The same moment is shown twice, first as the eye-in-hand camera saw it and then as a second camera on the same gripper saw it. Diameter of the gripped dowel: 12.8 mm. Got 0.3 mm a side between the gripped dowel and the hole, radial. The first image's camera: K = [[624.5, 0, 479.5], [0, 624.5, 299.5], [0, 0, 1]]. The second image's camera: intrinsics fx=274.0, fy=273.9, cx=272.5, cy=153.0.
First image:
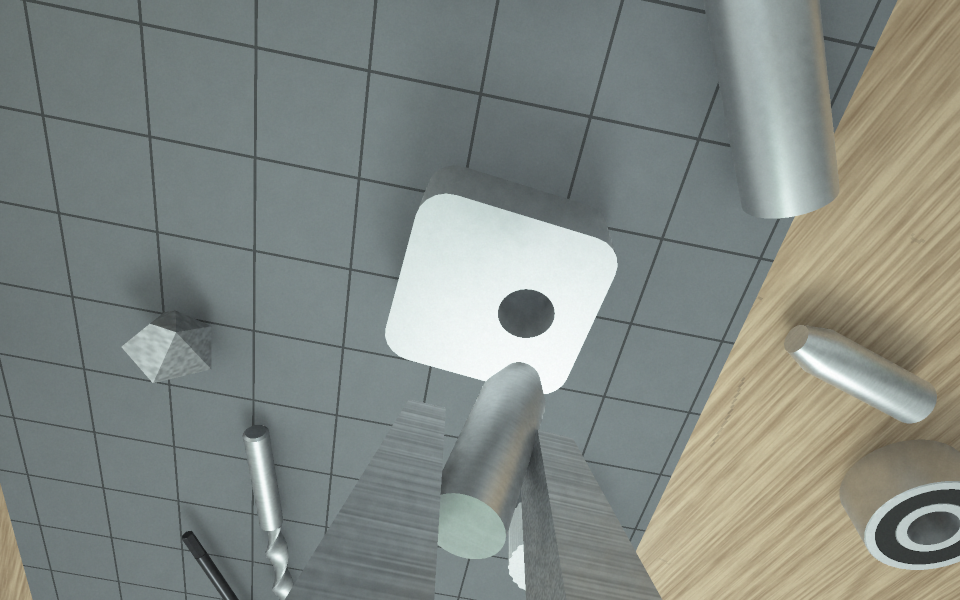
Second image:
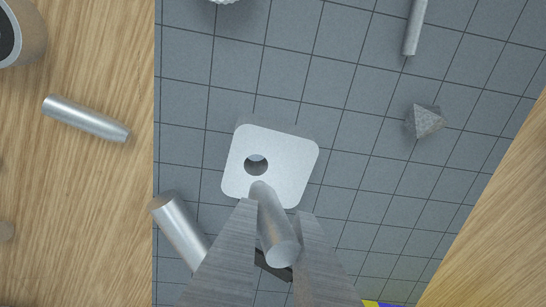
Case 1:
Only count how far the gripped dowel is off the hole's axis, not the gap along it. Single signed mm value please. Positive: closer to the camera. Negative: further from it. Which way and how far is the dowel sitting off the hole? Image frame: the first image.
-0.9

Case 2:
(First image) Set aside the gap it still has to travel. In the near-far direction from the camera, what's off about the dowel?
It's too far from the camera.

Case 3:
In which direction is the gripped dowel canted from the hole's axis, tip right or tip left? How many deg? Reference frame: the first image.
right, 12 degrees

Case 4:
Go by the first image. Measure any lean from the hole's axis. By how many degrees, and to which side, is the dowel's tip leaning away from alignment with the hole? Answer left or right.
12 degrees, right

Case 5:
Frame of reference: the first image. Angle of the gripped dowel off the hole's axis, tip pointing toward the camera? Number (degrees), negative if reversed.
-4

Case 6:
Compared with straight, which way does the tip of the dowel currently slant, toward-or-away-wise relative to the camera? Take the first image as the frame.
Away from the camera
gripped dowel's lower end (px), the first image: (521, 378)
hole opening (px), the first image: (526, 314)
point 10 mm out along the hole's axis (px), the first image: (526, 337)
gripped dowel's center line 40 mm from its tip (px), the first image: (464, 525)
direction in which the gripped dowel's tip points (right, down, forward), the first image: [0.27, -0.43, 0.86]
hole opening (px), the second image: (255, 165)
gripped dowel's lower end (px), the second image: (258, 187)
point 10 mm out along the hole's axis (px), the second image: (255, 174)
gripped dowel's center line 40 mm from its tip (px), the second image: (283, 253)
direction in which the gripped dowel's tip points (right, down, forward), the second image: [-0.26, -0.45, 0.85]
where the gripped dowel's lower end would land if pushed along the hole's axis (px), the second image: (258, 163)
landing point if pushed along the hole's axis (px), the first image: (521, 317)
